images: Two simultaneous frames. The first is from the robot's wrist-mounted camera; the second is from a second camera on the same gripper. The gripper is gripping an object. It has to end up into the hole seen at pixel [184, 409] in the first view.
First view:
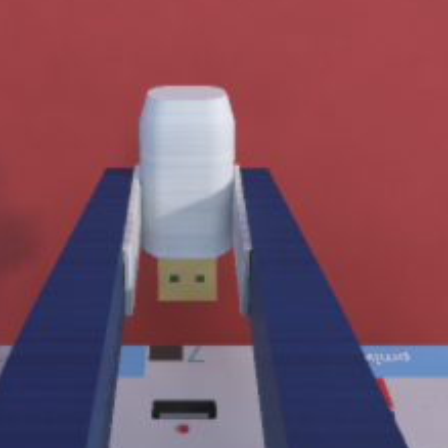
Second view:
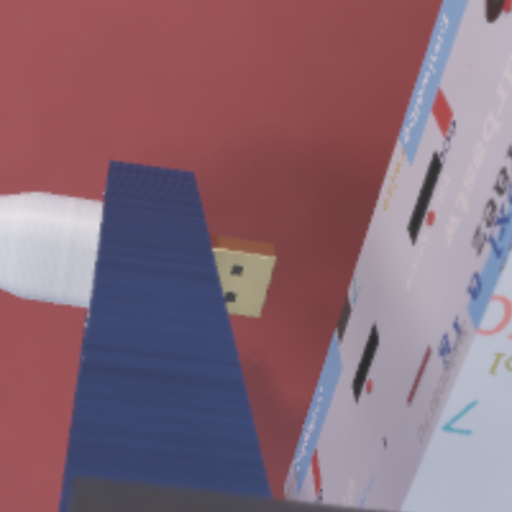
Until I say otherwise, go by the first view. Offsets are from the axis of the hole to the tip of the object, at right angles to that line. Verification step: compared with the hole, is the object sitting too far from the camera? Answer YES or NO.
YES
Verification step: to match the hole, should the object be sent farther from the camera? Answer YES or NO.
NO
